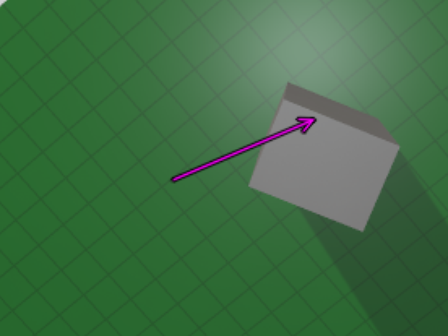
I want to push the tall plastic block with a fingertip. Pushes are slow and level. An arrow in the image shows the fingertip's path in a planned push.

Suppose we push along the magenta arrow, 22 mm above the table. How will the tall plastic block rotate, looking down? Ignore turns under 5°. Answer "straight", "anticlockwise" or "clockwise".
clockwise
